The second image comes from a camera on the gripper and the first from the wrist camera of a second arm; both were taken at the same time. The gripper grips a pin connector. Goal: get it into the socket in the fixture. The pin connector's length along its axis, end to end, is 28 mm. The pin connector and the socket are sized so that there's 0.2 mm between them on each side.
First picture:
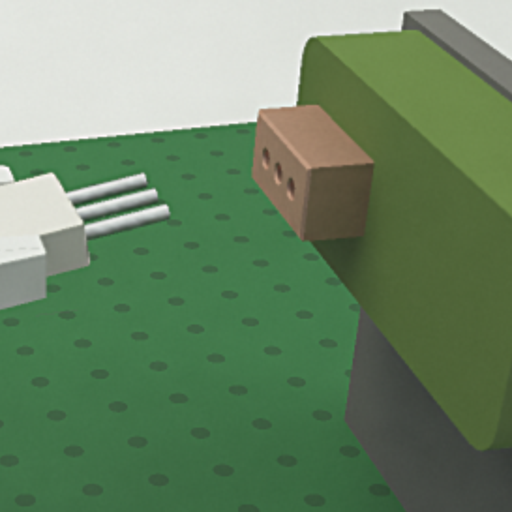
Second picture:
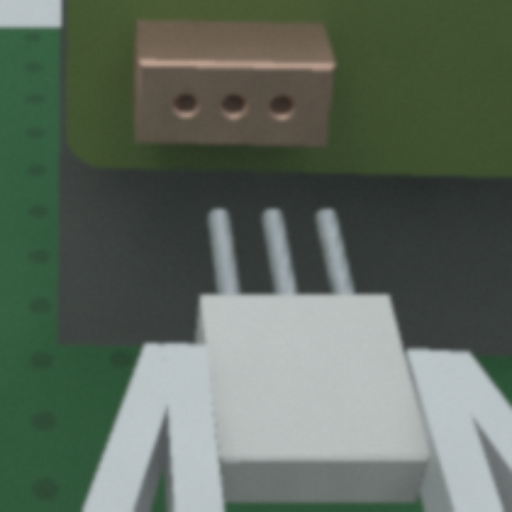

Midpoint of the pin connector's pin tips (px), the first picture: (155, 196)
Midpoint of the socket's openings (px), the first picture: (278, 173)
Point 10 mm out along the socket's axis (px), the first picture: (206, 179)
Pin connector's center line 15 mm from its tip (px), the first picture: (47, 223)
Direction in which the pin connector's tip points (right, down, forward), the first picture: [0.96, -0.26, 0.09]
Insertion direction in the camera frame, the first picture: [0.98, -0.10, 0.15]
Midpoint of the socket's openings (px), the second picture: (233, 106)
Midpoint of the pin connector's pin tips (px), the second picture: (272, 216)
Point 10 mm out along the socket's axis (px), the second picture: (242, 161)
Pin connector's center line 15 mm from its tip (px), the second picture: (296, 348)
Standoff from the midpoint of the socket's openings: 18 mm
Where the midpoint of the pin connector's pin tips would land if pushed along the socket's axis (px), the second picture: (253, 113)
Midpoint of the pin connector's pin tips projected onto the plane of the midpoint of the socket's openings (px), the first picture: (282, 185)
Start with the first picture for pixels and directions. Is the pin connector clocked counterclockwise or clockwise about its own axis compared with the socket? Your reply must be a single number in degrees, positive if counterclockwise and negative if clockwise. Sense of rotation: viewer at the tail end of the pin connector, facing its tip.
0
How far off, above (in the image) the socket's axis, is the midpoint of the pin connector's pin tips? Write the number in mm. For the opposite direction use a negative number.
-2
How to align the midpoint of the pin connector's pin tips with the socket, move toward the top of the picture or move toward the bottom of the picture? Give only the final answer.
Up
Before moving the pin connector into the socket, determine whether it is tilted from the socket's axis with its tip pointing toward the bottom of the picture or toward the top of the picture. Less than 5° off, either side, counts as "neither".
Up
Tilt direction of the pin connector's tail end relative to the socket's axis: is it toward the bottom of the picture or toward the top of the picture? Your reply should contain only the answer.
Down
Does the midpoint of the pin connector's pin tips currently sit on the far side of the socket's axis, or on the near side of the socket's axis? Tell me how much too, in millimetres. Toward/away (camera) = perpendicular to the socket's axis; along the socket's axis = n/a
2 mm to the near side
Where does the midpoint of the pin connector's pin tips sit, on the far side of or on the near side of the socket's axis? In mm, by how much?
2 mm to the near side
